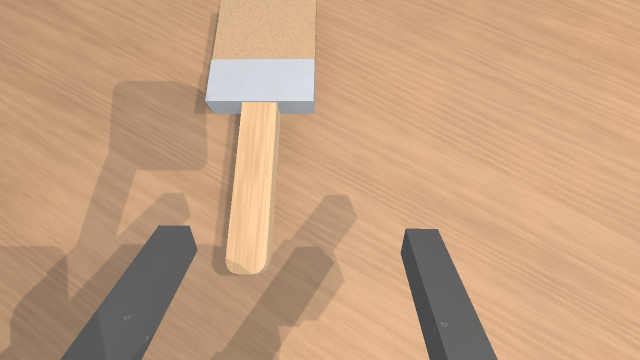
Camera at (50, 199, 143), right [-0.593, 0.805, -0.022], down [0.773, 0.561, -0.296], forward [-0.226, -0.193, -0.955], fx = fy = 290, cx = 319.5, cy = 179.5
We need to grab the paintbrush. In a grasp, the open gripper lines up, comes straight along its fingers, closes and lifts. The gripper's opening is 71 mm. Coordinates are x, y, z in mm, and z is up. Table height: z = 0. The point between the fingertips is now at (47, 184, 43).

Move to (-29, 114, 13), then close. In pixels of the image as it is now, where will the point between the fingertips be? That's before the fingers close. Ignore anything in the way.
(285, 53)

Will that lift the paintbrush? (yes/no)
no
